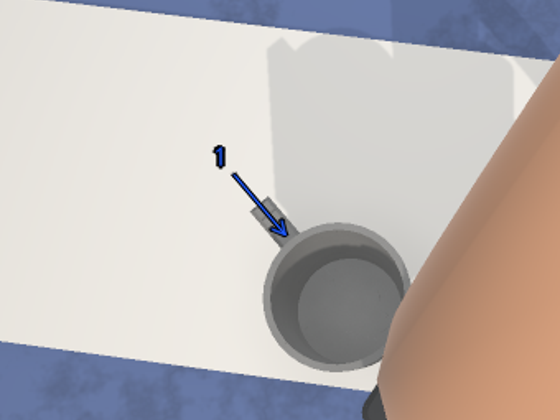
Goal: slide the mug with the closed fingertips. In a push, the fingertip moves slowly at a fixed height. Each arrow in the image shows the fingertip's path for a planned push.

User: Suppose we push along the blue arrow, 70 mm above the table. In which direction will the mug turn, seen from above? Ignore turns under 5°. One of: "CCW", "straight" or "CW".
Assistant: straight
